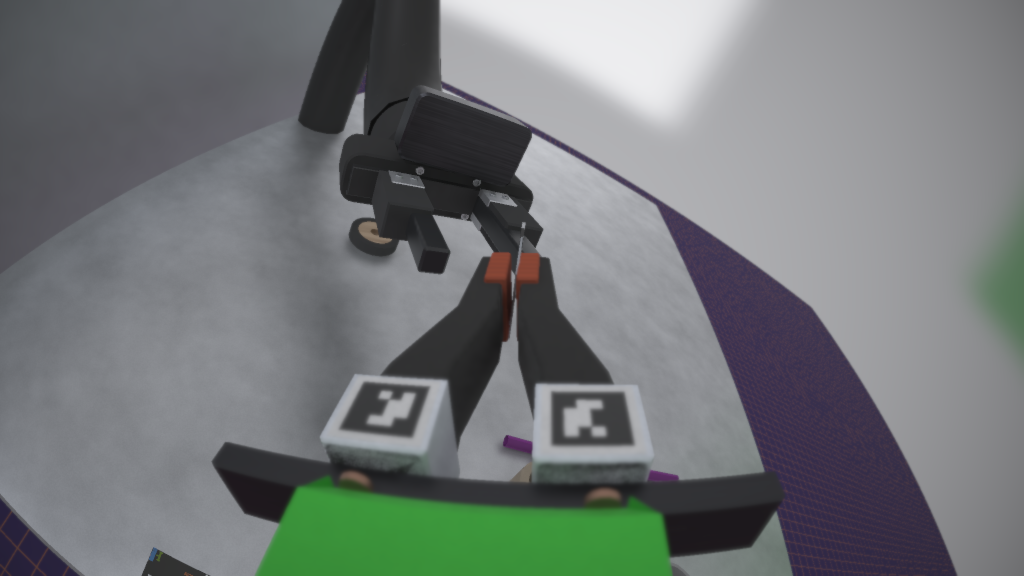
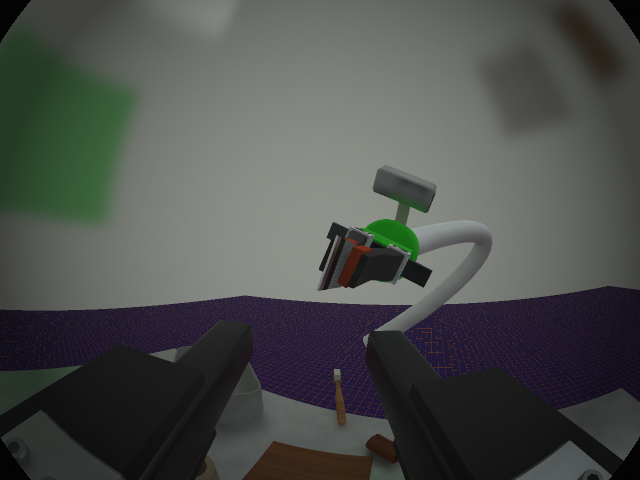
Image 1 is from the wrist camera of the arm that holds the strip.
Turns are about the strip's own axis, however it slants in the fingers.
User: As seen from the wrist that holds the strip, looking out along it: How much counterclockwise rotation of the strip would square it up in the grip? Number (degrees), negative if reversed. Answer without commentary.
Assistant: 7
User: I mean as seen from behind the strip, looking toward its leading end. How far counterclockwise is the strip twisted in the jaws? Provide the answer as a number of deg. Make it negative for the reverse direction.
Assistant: -7
